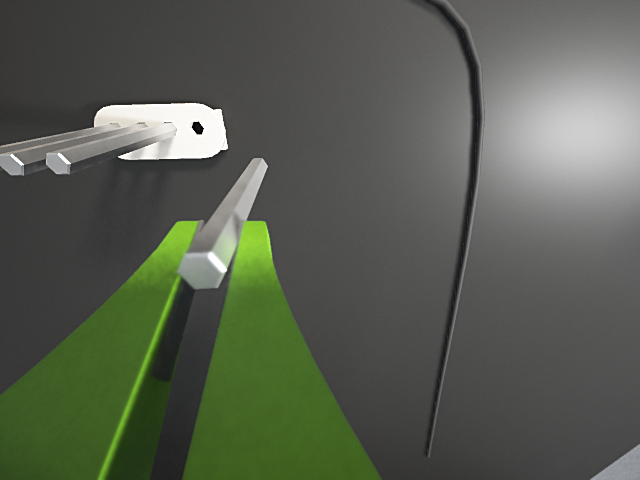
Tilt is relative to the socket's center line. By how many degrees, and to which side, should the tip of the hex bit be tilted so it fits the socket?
5° to the right

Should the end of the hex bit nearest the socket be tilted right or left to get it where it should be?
right

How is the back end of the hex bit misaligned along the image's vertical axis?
Tilted up

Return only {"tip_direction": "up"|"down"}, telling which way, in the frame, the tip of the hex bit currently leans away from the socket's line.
{"tip_direction": "down"}

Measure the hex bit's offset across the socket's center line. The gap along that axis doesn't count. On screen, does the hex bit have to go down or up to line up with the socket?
Up

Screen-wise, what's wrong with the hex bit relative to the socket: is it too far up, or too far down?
It's too far down on the screen.

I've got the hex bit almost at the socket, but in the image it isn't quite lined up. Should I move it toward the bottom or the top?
top

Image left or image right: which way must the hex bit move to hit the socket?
Image left

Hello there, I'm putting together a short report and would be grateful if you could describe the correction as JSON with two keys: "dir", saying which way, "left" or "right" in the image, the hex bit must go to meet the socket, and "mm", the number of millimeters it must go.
{"dir": "left", "mm": 40.0}

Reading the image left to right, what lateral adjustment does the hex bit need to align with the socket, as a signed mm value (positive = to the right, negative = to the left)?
-40.0 mm
